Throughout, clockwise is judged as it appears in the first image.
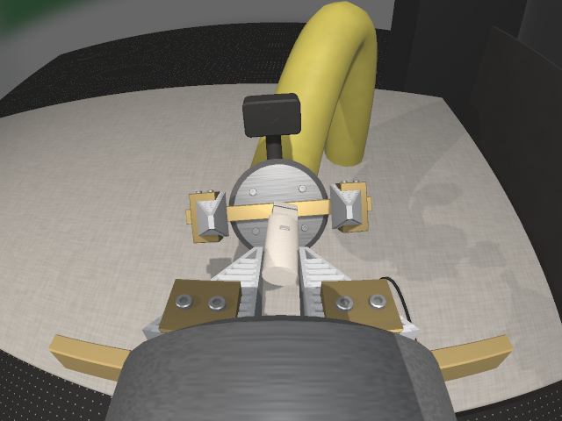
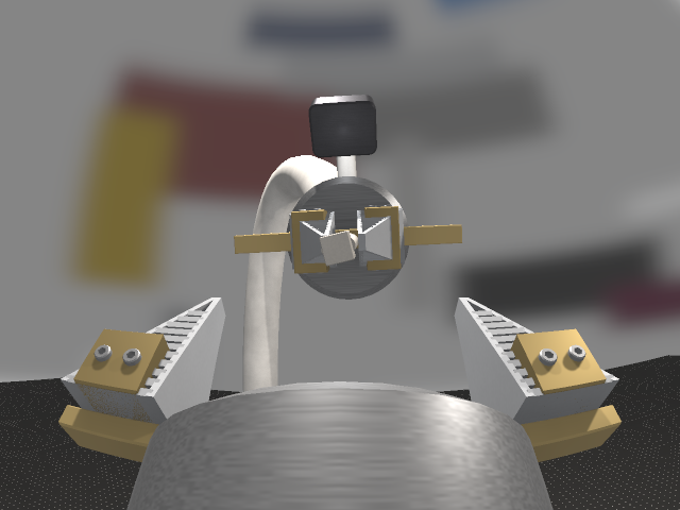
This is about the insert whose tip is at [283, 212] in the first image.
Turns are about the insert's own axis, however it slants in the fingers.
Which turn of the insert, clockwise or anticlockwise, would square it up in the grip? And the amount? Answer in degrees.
11° anticlockwise

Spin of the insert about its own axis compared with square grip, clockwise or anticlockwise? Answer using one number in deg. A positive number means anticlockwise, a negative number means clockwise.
-11
